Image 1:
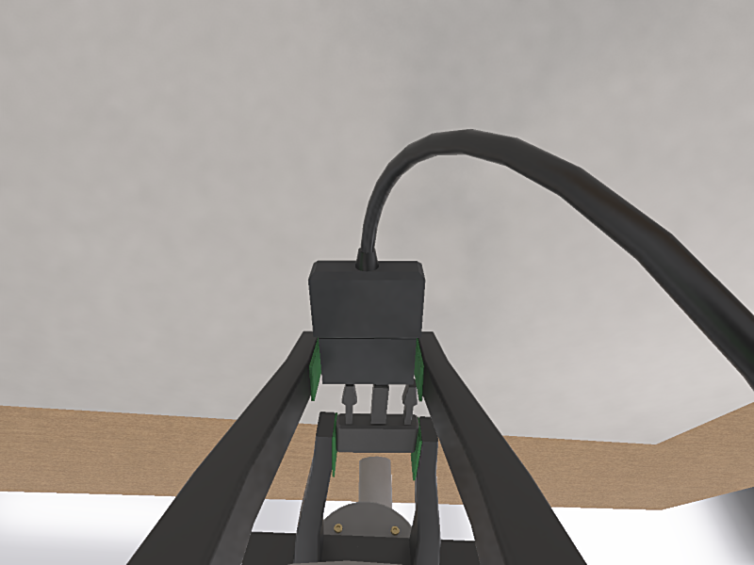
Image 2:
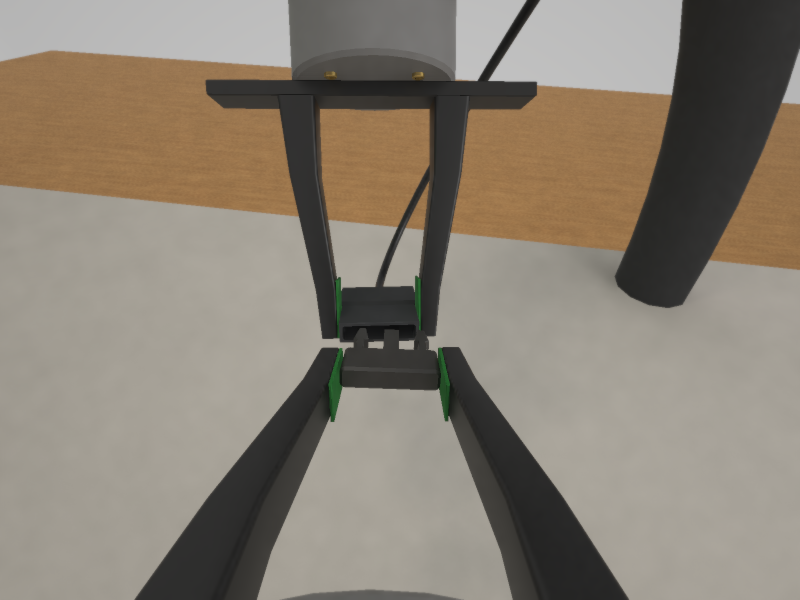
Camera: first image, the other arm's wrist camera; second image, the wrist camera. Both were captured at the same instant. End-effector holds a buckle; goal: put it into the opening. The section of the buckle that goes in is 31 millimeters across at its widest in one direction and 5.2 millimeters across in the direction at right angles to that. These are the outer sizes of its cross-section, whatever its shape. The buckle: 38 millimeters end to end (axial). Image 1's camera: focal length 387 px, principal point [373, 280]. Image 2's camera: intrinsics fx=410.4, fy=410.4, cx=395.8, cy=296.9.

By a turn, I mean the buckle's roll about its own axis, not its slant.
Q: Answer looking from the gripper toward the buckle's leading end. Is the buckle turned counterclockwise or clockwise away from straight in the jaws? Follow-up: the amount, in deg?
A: Clockwise, 3°
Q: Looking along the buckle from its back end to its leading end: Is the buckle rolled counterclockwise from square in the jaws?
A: No
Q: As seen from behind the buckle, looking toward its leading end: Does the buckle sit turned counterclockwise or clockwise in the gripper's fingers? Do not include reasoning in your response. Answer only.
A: Clockwise
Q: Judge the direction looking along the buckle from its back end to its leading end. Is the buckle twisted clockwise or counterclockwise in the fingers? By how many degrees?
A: Clockwise, 3°
